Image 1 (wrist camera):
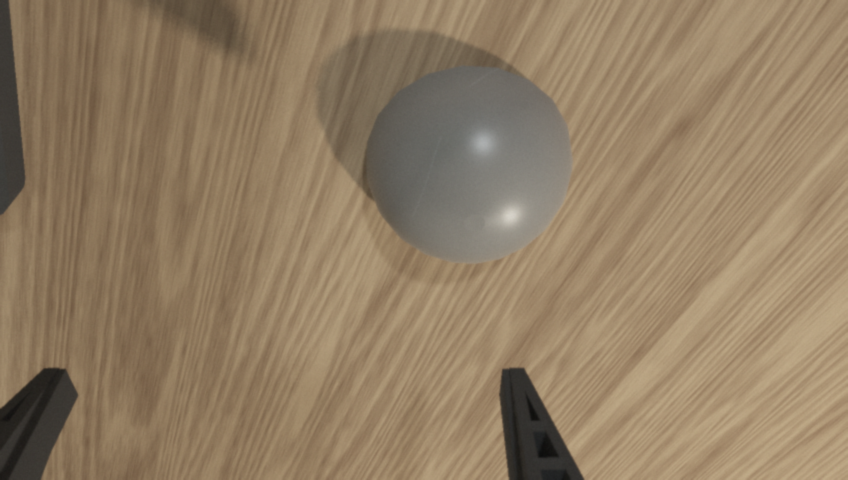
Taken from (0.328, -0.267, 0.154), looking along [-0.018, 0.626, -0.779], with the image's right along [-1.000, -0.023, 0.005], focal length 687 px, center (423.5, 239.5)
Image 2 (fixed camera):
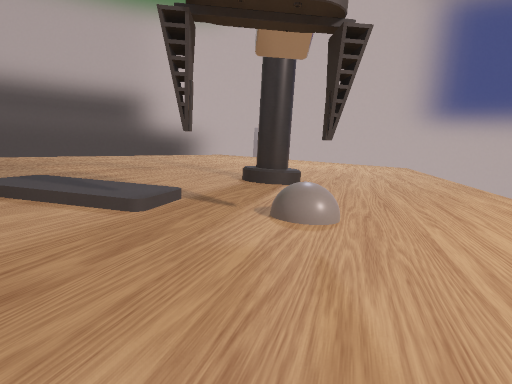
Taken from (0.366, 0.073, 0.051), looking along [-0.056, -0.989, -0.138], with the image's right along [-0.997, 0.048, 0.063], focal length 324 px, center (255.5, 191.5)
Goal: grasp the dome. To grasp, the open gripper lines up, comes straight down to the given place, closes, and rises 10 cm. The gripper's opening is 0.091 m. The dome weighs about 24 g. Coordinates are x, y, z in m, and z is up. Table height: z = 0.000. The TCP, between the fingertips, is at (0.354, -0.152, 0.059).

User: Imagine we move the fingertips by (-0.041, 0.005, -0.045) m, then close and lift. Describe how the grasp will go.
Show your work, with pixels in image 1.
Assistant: Open fingertips: (298, 262) and (635, 262)
Their height above the table: 0.013 m
Way in: clear.
The fingers overlap it by 0.005 m from their tips.
They meet a corner or a slope.
That's too steep for friction to hold.
Answer: It slips out as the fingers close.

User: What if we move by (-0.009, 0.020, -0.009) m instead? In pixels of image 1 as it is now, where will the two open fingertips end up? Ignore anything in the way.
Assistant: (151, 406) and (526, 405)

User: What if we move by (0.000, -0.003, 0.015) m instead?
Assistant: (38, 433) and (508, 432)

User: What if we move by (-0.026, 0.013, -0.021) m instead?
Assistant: (225, 350) and (589, 350)
